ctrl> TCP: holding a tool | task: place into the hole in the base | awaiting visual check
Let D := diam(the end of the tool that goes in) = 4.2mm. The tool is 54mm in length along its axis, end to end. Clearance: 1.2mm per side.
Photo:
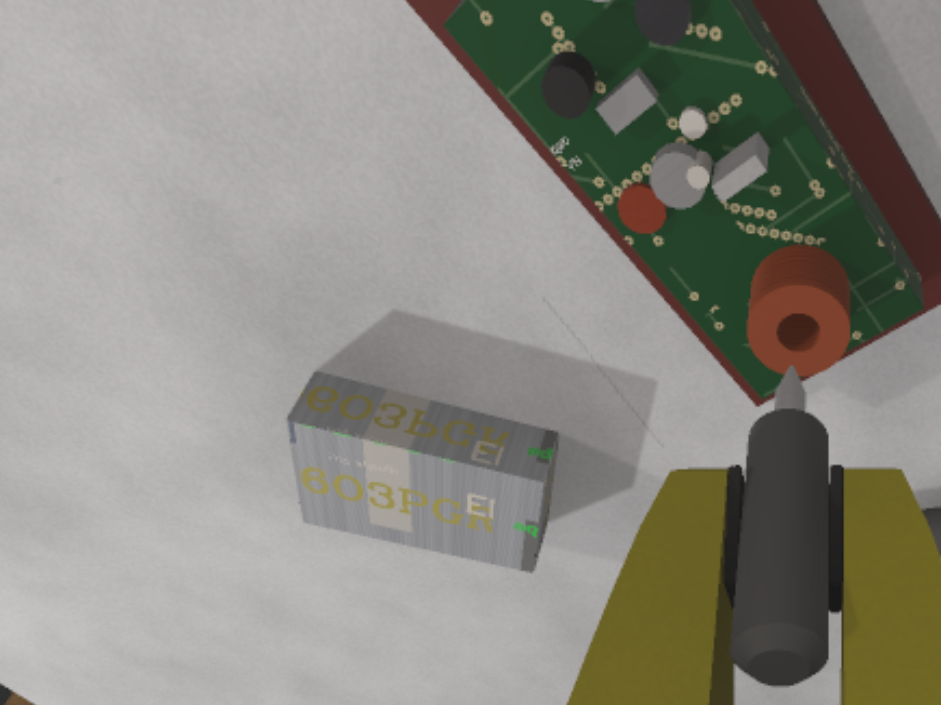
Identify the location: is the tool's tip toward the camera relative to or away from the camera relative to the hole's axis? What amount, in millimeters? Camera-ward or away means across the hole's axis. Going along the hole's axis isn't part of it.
Away, 0.4 mm
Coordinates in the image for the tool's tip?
(791, 367)
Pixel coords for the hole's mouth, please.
(798, 332)
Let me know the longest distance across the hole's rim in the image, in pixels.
44 px
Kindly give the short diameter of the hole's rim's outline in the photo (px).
38 px
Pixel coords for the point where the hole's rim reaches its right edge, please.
(820, 333)
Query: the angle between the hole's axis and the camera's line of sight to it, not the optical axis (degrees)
33°
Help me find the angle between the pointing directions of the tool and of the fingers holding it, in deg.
21°
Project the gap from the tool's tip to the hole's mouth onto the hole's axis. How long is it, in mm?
8.0 mm
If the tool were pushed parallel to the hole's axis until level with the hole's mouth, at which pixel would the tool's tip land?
(793, 334)
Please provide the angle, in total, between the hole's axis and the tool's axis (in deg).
0°
